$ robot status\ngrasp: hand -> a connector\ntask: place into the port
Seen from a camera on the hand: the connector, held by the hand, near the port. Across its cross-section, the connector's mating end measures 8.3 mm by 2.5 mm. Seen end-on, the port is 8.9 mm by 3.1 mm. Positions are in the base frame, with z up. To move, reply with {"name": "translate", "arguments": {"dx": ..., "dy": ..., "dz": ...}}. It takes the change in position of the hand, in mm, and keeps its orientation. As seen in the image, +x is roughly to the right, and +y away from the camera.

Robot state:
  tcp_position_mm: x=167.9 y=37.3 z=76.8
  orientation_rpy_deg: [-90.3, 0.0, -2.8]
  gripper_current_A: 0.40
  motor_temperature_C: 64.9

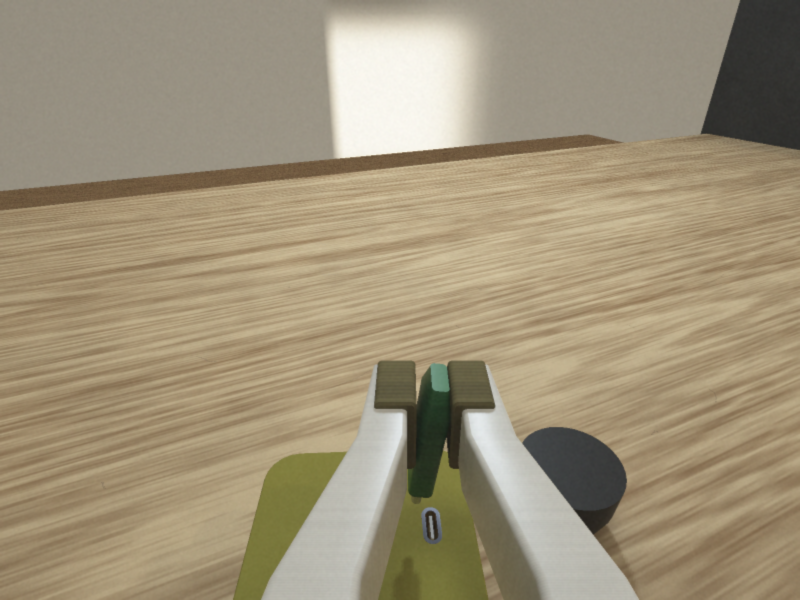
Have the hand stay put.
{"name": "translate", "arguments": {"dx": 0.0, "dy": 0.0, "dz": 0.0}}

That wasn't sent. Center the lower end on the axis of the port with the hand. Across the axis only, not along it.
{"name": "translate", "arguments": {"dx": 4.4, "dy": -0.8, "dz": 0.0}}
